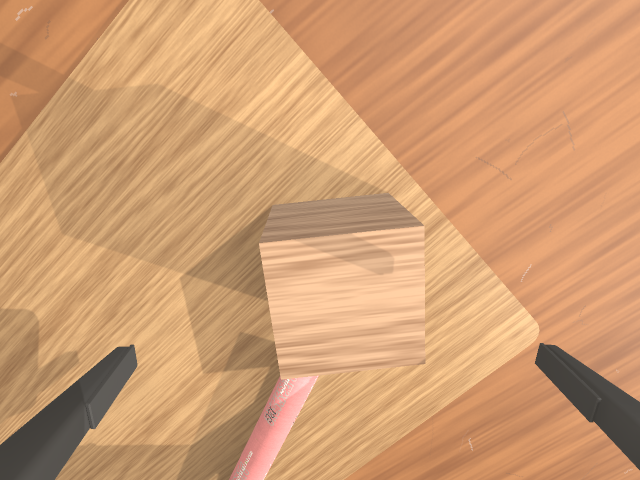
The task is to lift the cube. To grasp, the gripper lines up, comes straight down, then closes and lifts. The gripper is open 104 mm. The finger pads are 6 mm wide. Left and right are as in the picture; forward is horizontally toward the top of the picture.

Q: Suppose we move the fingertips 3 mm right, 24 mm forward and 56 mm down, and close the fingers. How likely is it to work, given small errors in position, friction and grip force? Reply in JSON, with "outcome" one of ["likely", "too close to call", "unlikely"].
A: {"outcome": "too close to call"}

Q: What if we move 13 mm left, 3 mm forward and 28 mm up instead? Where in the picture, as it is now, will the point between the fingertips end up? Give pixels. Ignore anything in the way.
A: (285, 434)

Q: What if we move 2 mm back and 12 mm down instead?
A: (337, 334)
